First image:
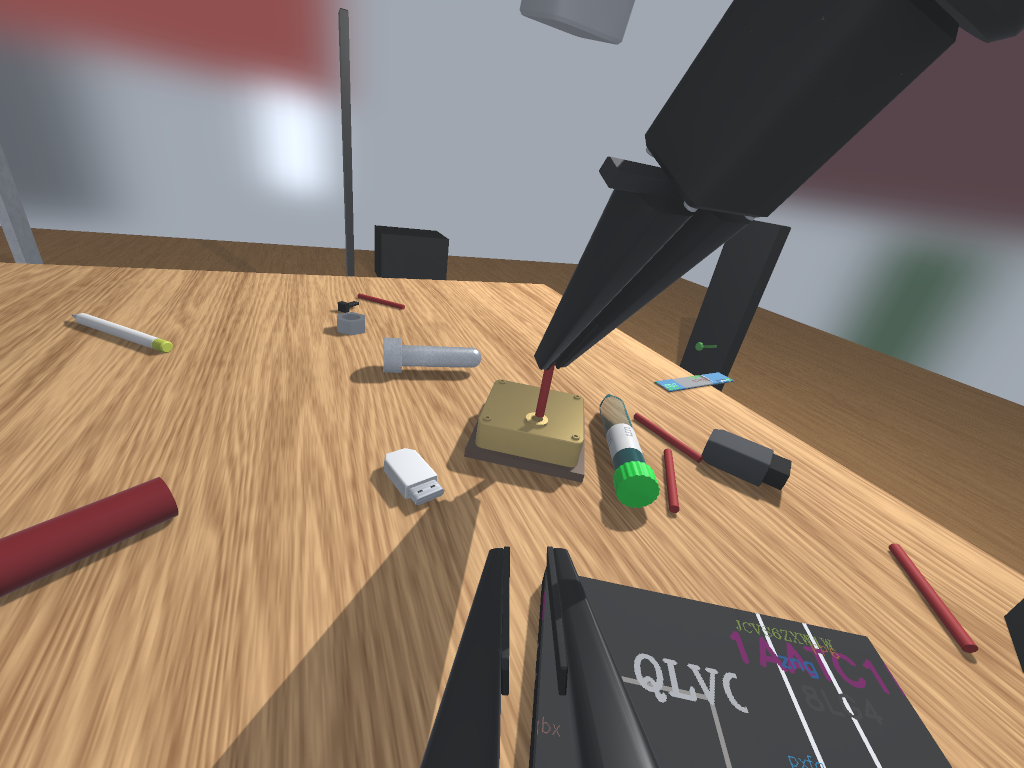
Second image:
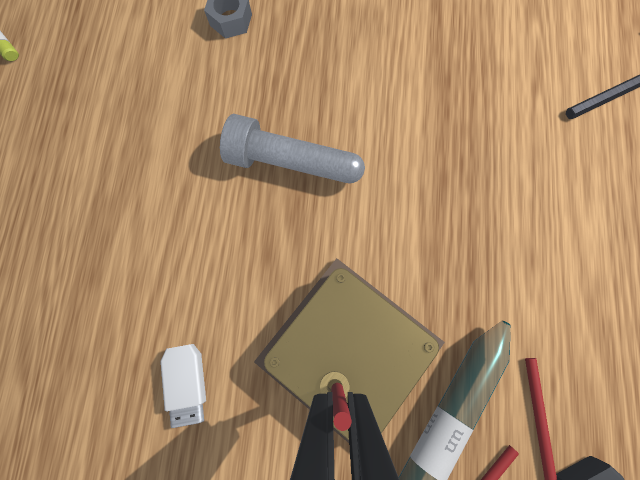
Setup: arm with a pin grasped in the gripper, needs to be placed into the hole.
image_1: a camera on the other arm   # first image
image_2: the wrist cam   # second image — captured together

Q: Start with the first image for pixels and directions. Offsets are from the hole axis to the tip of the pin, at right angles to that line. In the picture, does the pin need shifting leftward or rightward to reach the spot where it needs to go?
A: It needs shifting leftward.
